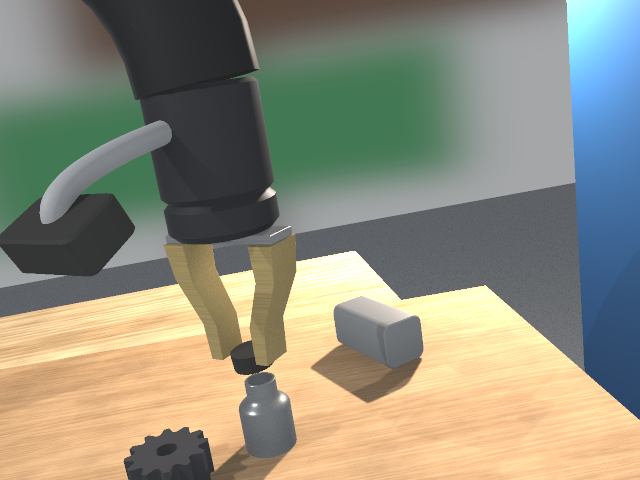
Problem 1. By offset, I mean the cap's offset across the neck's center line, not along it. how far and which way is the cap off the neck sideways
1 mm left
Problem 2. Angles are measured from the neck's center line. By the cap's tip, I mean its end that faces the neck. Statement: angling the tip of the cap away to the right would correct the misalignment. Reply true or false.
false
